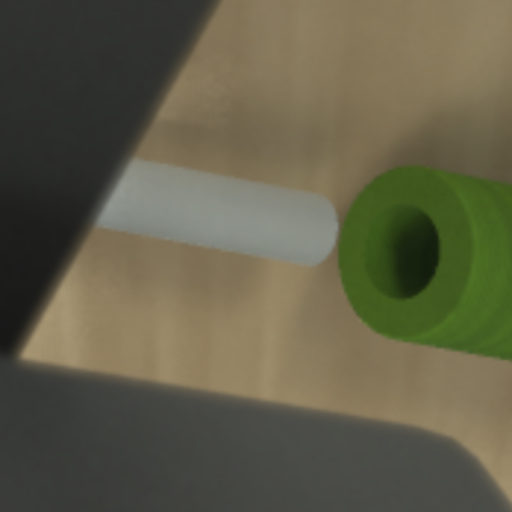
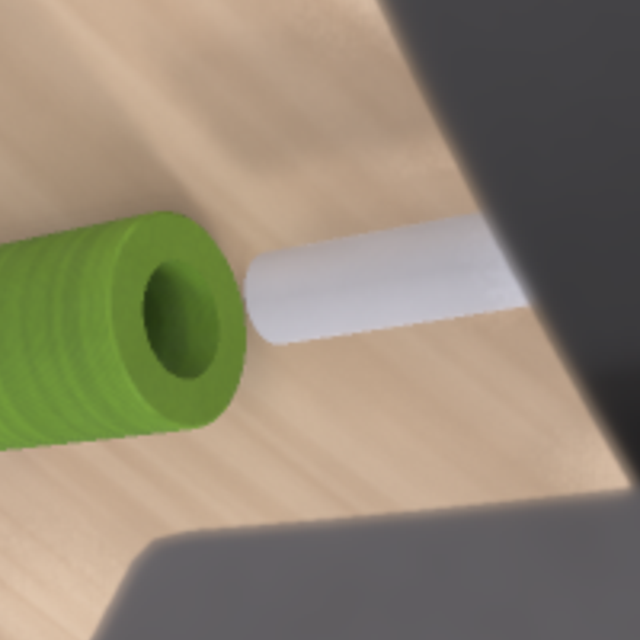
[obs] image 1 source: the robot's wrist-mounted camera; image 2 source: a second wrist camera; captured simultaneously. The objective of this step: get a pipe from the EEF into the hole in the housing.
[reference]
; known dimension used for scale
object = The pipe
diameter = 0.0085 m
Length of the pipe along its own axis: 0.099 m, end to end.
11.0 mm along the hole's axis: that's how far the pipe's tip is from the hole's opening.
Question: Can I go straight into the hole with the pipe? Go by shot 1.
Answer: Yes. It's lined up and straight, so slide it straight in.
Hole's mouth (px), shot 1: (400, 251)
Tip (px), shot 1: (311, 229)
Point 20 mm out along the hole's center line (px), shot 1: (243, 221)
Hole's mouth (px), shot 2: (181, 319)
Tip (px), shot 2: (273, 298)
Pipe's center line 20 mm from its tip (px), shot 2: (452, 267)
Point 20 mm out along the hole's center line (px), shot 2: (346, 291)
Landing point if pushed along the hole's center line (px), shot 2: (186, 312)
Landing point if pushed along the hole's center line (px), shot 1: (395, 245)
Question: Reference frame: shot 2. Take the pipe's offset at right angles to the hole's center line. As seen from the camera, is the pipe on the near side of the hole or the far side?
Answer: far
